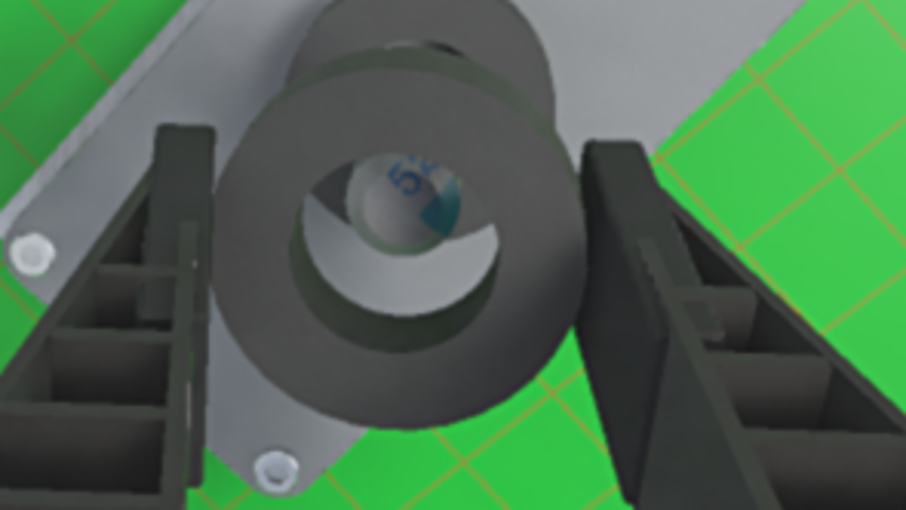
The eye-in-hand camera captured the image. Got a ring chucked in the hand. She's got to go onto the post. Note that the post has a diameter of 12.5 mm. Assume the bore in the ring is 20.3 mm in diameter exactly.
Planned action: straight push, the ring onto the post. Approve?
Yes. It's lined up and straight, so slide it straight on.
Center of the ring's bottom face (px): [400, 221]
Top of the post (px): [402, 207]
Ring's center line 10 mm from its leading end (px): [393, 252]
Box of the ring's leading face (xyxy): [224, 46, 582, 387]
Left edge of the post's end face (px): [363, 201]
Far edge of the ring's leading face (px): [374, 385]
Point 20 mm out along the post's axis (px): [393, 262]
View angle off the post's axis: 16 degrees
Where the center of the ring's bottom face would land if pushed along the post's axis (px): [405, 194]
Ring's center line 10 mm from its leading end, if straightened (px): [396, 250]
